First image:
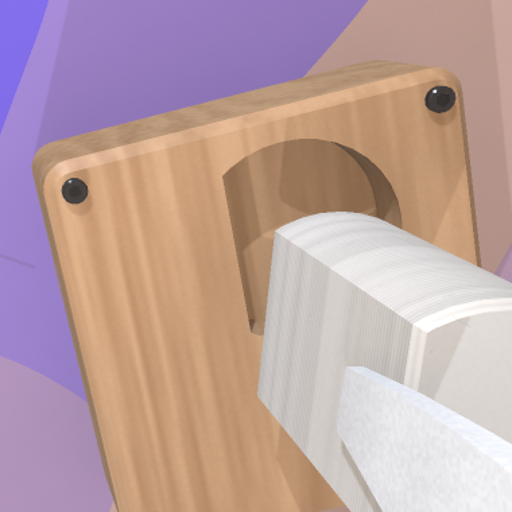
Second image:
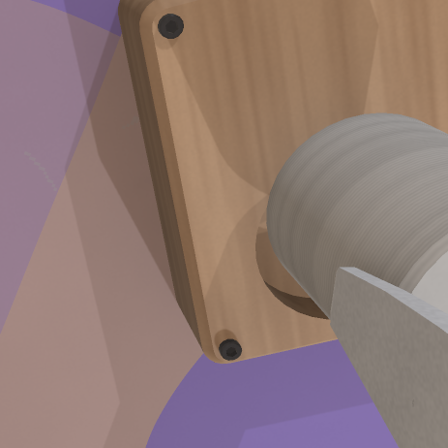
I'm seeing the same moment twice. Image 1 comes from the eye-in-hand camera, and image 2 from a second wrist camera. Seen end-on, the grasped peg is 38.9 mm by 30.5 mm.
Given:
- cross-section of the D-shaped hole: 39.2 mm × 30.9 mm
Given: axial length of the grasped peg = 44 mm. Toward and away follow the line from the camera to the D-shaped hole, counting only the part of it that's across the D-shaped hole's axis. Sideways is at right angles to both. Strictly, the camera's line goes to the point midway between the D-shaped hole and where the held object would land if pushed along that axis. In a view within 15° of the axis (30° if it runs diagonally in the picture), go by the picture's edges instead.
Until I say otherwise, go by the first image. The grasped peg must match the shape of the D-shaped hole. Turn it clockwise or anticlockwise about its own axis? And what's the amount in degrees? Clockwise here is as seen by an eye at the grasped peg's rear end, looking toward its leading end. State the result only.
anticlockwise, 15°
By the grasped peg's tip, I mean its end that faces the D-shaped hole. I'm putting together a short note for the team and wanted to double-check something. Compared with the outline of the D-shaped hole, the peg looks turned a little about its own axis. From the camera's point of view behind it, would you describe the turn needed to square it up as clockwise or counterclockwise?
Counterclockwise
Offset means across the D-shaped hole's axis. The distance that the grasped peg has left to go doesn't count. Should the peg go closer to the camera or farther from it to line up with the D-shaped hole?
Closer
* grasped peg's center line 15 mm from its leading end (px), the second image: [407, 239]
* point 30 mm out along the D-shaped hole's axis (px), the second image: [436, 316]
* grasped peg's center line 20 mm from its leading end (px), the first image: [384, 361]
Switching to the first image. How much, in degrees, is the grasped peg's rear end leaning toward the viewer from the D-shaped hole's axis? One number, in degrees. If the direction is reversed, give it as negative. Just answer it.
0
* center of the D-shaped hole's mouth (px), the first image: [296, 241]
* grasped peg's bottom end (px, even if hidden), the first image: [324, 313]
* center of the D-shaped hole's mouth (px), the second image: [347, 238]
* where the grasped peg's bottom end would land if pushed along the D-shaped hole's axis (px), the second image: [342, 190]
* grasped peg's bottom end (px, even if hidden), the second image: [362, 205]
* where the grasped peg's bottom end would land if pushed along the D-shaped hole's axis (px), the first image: [304, 297]
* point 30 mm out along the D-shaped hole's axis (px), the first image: [382, 298]
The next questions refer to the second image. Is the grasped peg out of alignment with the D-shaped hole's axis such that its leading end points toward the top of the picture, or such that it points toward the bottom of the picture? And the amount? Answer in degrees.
0°
